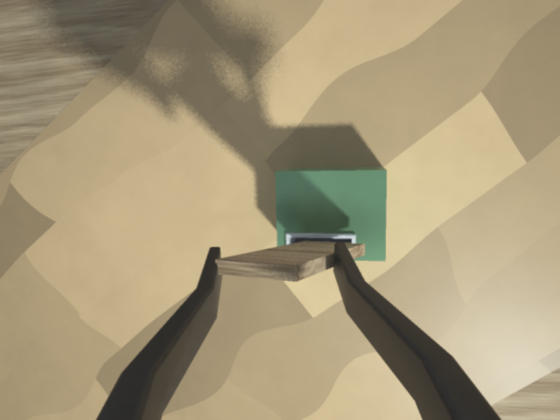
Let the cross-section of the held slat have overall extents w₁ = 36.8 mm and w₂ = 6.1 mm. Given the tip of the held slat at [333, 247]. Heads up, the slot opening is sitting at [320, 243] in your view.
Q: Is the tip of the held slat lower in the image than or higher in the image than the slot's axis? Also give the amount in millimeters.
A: 0 mm

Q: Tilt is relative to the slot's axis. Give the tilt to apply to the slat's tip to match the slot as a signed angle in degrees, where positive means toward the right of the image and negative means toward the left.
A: -17.7°

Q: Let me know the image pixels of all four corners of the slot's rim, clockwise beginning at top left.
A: [289, 237], [351, 238], [351, 249], [289, 248]

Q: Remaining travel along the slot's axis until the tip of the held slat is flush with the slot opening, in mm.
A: Hard to tell from nearly end-on: roughly 2 to 27 mm. A side view would help.

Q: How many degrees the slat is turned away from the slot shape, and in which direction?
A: 1.6° counterclockwise

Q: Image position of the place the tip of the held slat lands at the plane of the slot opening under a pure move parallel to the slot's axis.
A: [334, 244]

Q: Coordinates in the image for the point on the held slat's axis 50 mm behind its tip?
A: [294, 258]

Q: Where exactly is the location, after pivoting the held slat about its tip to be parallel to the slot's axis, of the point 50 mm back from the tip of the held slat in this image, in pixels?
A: [327, 273]

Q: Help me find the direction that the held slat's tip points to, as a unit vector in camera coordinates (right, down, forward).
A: [0.47, -0.02, 0.88]

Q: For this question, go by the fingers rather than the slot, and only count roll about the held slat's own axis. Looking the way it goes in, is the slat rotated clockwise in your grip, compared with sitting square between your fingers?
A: Yes

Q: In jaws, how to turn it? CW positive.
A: -1.6°

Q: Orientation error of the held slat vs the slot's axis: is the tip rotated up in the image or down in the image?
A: down

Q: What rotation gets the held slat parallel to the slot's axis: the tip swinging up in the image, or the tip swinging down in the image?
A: up

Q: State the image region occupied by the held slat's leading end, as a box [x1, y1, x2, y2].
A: [304, 241, 365, 254]
